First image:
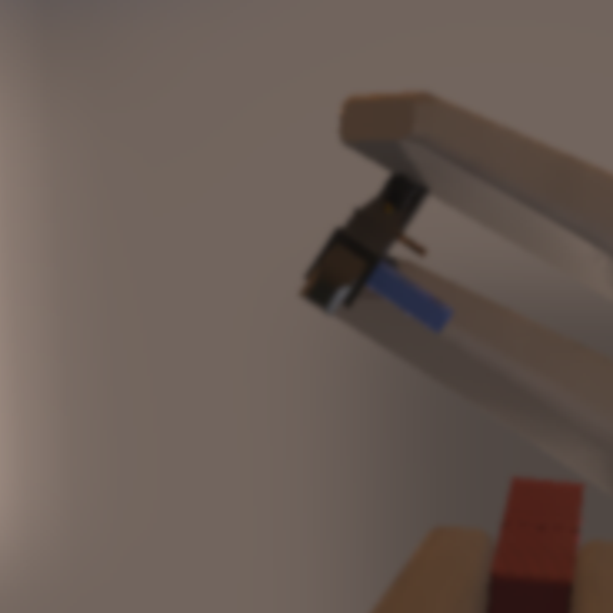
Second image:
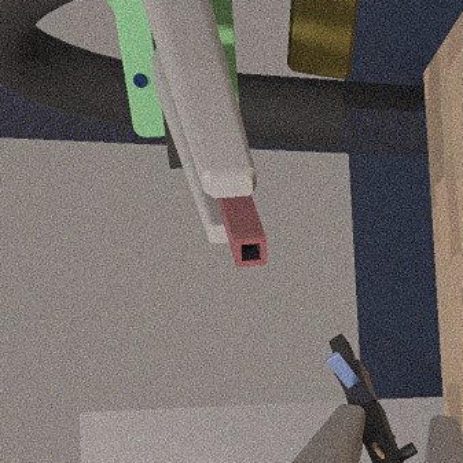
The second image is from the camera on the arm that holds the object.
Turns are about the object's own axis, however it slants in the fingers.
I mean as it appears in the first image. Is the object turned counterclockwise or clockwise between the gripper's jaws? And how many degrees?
Clockwise, 30 degrees
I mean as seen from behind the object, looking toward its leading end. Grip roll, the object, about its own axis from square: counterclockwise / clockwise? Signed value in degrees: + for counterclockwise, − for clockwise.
30
